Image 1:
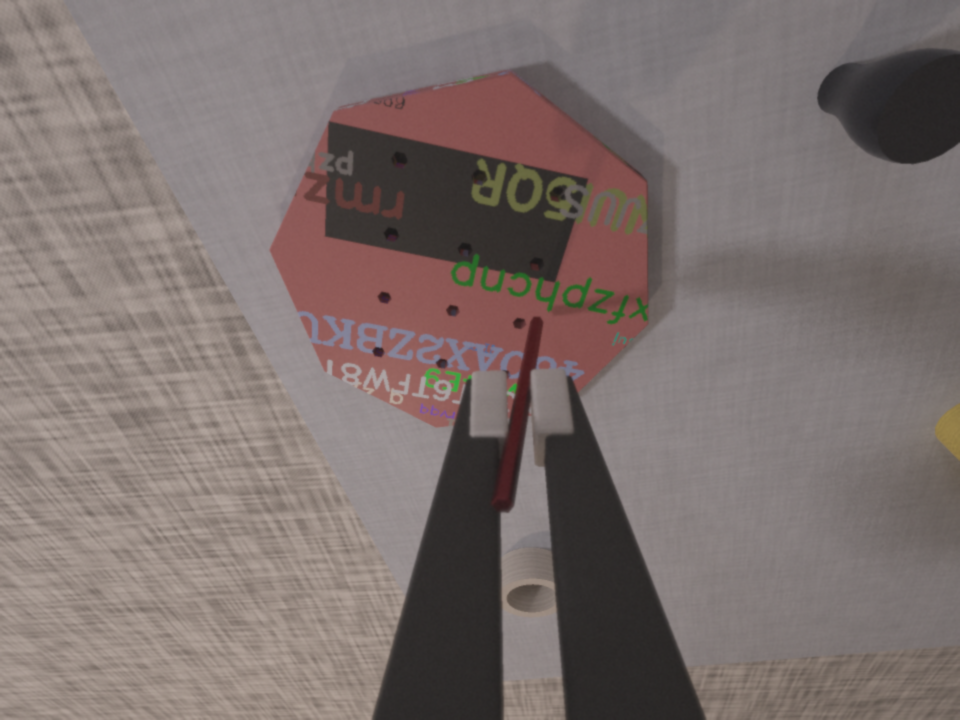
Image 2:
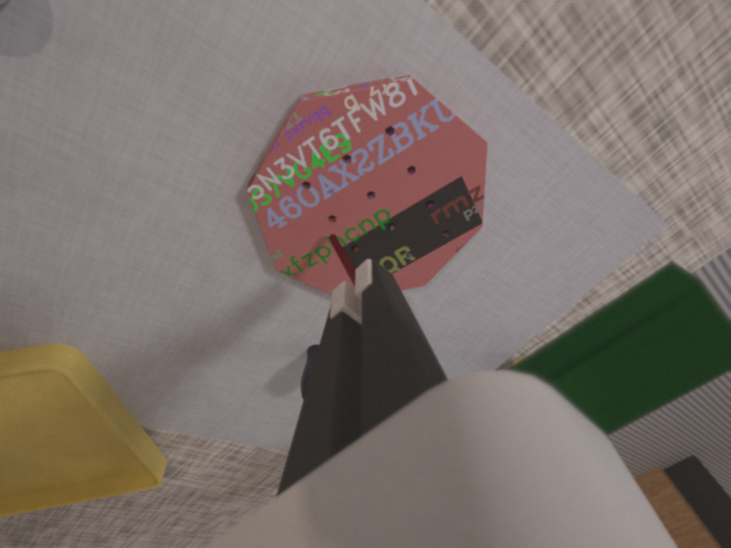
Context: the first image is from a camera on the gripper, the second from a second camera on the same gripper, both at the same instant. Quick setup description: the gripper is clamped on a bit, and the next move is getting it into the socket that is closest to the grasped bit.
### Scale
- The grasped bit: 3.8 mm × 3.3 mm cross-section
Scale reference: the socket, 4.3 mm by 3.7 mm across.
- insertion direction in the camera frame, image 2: [-0.16, -0.61, 0.77]
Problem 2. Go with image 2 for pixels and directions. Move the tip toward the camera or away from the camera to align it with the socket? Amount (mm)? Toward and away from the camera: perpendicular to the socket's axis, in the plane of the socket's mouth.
toward, 5.9 mm
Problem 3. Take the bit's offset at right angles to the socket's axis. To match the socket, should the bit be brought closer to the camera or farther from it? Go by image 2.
Closer
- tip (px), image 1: [536, 321]
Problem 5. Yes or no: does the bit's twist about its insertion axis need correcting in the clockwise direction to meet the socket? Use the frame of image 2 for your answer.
Yes
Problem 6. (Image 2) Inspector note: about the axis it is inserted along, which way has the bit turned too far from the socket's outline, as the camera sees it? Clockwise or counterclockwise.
counterclockwise
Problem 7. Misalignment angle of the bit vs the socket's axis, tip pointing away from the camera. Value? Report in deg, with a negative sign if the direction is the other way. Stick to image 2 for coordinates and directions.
0
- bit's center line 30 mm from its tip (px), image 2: [353, 275]
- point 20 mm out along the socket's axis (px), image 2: [336, 243]
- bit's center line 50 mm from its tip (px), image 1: [517, 424]
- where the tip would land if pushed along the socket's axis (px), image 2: [331, 230]
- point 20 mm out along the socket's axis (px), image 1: [522, 362]
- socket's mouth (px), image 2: [332, 219]
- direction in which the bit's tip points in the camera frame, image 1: [0.17, -0.48, 0.86]
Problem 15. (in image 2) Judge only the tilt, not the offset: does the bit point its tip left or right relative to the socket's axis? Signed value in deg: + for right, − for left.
-10
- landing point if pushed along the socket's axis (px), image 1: [535, 312]
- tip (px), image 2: [332, 237]
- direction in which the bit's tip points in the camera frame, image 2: [-0.33, -0.57, 0.75]
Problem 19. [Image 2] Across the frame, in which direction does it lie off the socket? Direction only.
left
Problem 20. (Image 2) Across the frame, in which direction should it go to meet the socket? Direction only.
right
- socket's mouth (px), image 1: [519, 323]
